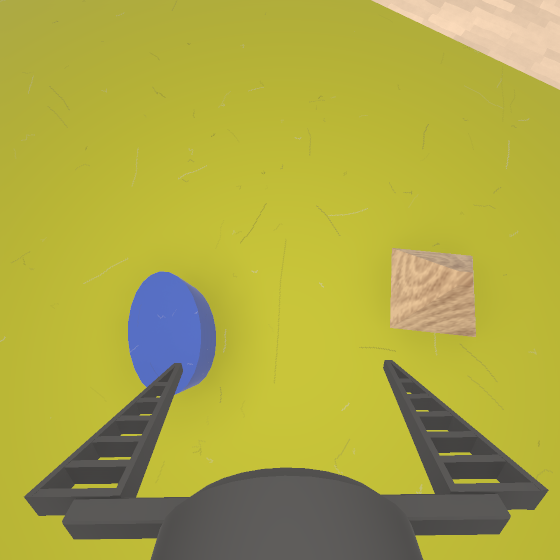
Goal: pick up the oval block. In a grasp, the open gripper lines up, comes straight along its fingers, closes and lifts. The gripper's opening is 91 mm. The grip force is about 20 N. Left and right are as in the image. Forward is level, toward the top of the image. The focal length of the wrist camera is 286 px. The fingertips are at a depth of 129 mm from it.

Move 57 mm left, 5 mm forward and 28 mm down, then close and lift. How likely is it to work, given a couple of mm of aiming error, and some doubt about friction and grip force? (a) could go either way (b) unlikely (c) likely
c
